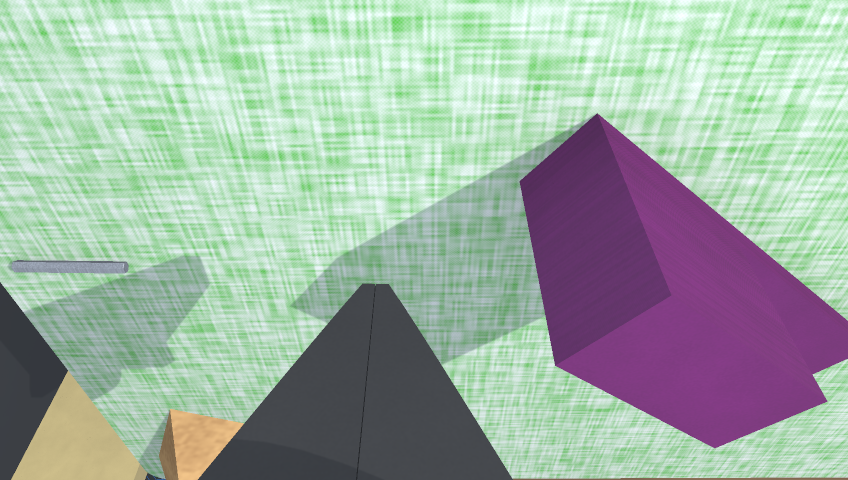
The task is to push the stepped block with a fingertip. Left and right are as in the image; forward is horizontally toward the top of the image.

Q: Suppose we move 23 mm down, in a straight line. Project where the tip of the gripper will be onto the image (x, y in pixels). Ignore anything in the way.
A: [382, 236]

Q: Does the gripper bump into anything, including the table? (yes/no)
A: no
